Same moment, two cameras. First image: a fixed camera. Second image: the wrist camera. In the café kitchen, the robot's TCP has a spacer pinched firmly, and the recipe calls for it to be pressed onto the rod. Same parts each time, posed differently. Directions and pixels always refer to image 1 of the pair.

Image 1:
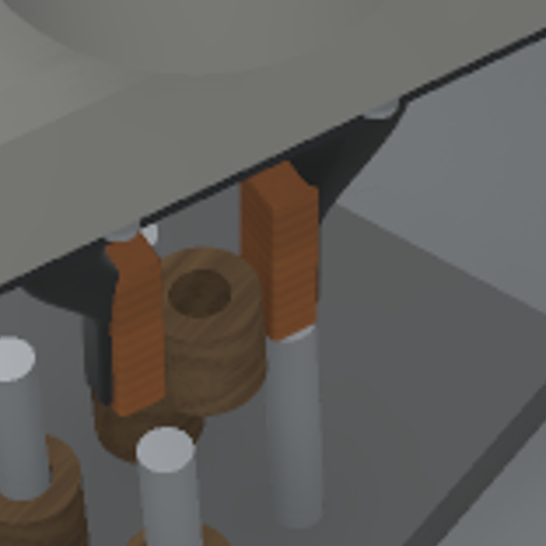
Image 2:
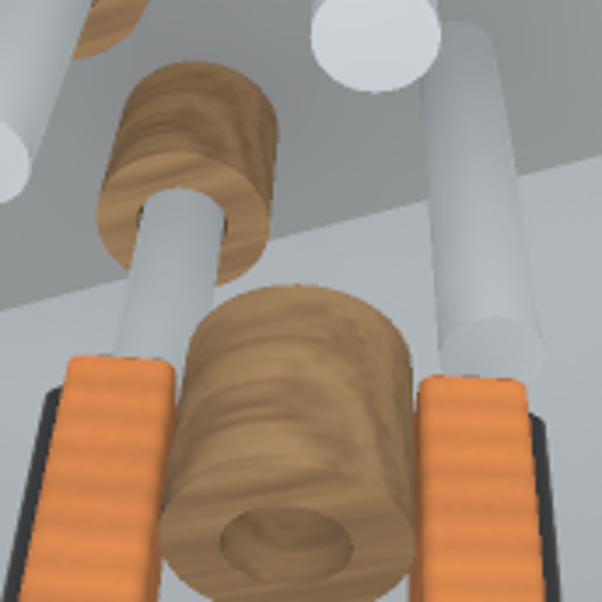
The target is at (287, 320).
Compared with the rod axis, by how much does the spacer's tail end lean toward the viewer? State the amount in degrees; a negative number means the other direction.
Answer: 0

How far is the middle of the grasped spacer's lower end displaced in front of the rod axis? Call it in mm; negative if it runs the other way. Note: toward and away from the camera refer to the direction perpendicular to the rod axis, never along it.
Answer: 7

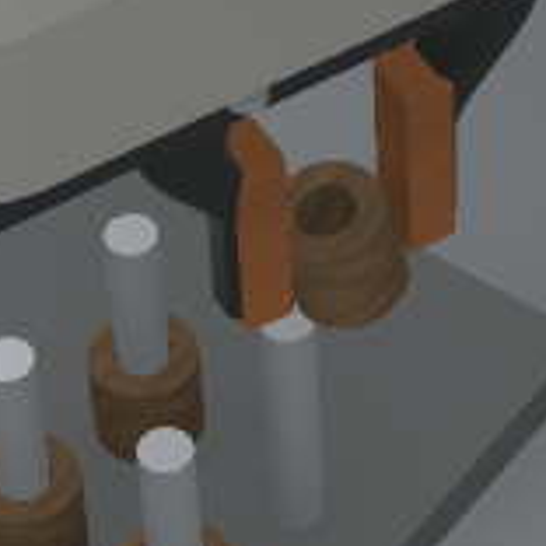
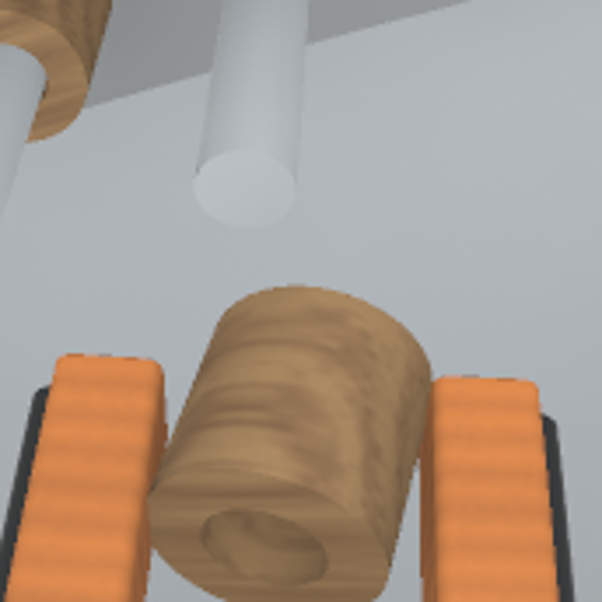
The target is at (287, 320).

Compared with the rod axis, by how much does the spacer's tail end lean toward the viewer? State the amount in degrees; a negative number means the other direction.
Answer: 5

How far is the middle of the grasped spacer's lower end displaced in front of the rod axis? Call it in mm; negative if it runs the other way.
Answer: 2

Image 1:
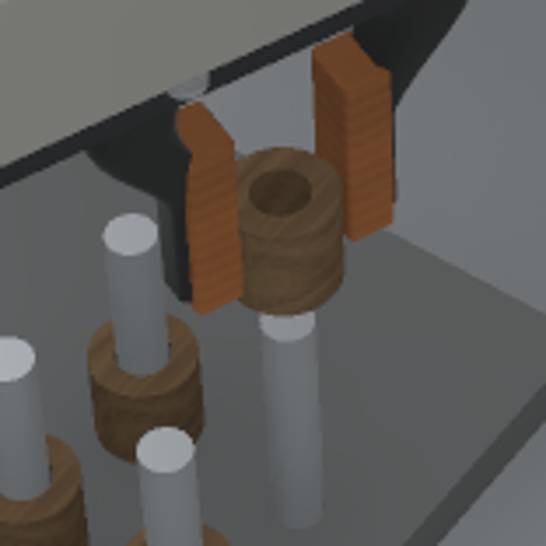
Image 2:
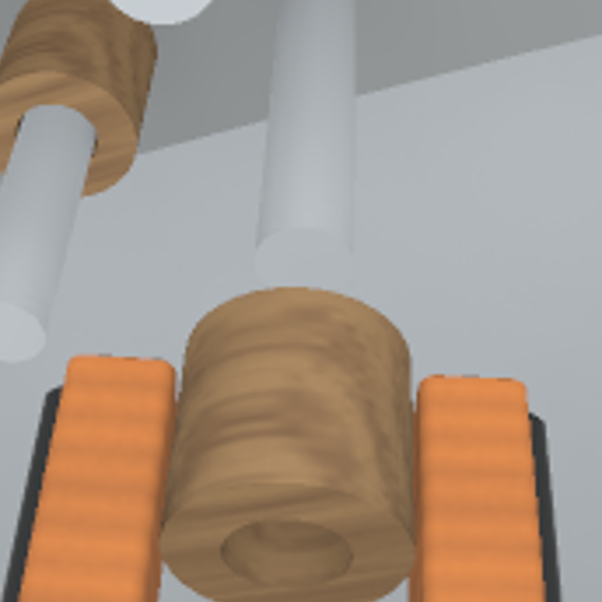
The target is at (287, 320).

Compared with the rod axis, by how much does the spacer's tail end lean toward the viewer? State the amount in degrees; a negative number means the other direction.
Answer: 0

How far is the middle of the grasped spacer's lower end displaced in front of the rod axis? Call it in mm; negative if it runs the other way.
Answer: 0
